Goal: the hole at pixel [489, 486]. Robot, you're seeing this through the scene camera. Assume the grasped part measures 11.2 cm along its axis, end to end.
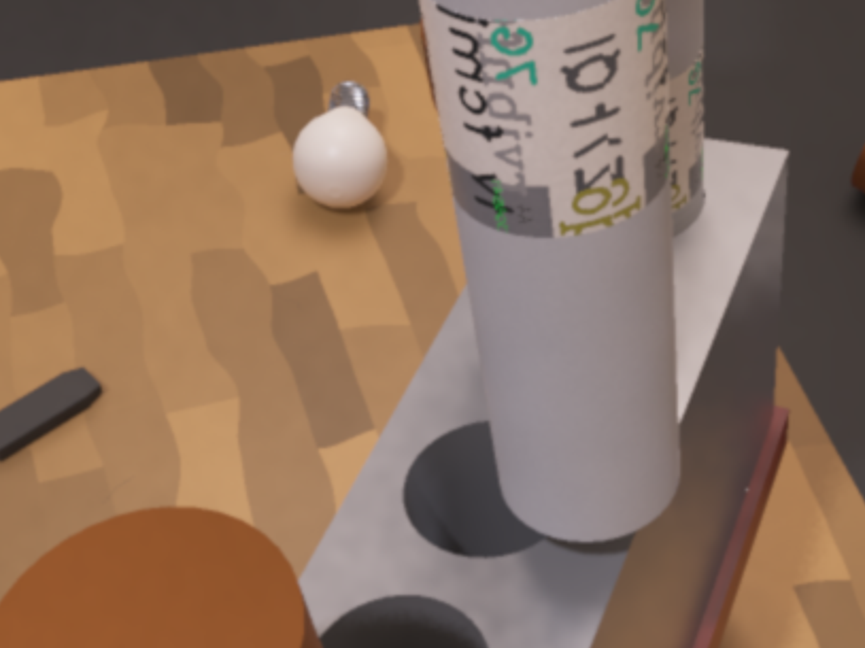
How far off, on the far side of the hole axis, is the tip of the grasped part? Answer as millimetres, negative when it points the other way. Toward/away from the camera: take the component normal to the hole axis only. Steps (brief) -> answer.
Tip at [589, 476], hole at [489, 486]
Gap along the axis ≈ 7.5 mm
Pushed straight in, it lands at [592, 507]
Its miss has a component of 33.9 px toward the camera
Scale that way ≈ 5.14 px/mm
Offset = 33.9 / 5.14 = 6.6 mm
Answer: -6.6

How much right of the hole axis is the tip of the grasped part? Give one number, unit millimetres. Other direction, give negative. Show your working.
Tip at [589, 476], hole at [489, 486]
Gap along the axis ≈ 7.5 mm
Pushed straight in, it lands at [592, 507]
Its miss has a component of 99.7 px right
Scale that way ≈ 6.53 px/mm
Offset = 99.7 / 6.53 = 15.3 mm
Answer: 15.3

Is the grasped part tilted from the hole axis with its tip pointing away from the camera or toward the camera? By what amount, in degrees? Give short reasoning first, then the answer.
If it were straight, the grasped part would be seen about 39° from end-on
It's seen about 42° from end-on
Its tail end leans 42 - 39 = 3° away from the camera, so its tip points toward the camera
Answer: Toward, 3°

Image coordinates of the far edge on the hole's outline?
[482, 421]

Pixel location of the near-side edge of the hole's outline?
[496, 557]

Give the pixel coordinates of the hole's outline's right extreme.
[575, 475]

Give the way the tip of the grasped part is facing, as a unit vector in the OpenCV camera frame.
[0.14, 0.71, 0.69]

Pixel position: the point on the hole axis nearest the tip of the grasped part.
[483, 455]

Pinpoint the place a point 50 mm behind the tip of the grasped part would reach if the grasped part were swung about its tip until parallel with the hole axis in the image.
[565, 218]
